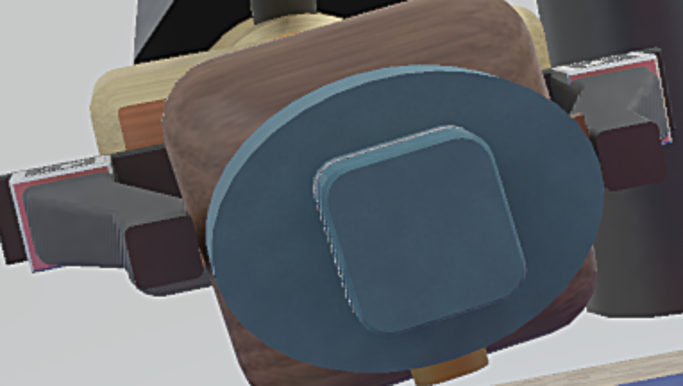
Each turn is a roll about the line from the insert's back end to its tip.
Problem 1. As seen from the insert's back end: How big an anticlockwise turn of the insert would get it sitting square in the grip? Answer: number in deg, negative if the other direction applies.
+6
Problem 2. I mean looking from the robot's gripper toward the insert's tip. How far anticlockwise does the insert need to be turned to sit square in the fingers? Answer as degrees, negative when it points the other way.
+6
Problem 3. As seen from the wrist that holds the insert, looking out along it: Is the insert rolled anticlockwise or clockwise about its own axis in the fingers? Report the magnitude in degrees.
Clockwise, 6°
